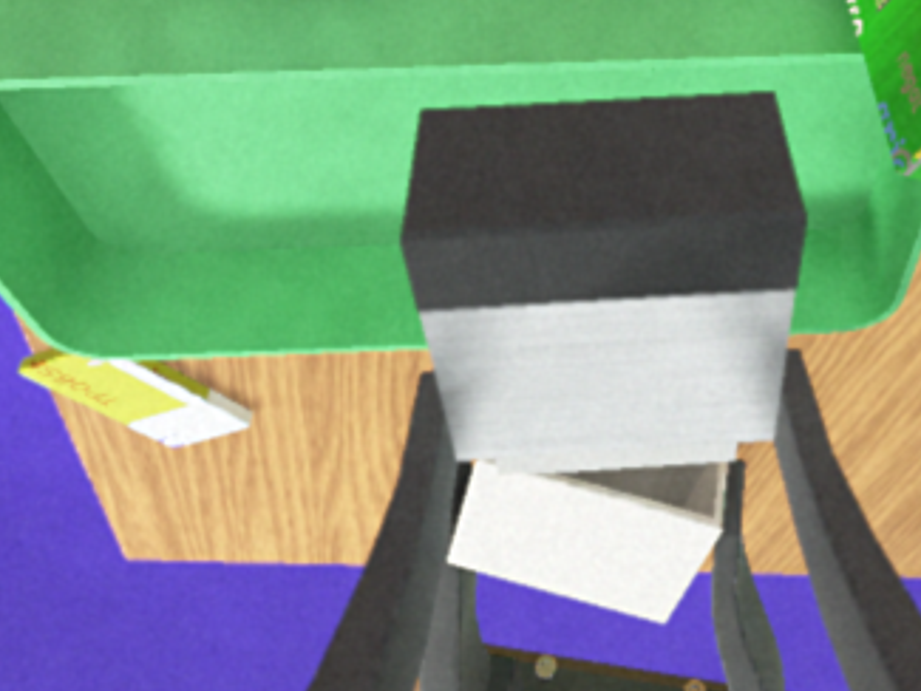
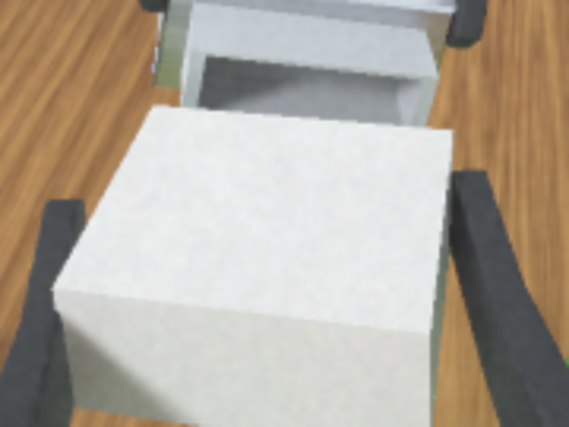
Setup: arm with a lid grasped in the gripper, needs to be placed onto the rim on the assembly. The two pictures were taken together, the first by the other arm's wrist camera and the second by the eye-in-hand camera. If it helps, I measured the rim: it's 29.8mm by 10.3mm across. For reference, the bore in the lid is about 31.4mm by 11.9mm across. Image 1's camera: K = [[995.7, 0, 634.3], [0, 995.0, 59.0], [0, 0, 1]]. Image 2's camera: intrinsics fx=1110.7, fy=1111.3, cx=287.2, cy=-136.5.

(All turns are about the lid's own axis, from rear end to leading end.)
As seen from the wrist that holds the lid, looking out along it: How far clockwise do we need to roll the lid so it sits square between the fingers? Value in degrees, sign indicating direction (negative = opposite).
-0.3
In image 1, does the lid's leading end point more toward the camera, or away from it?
Toward
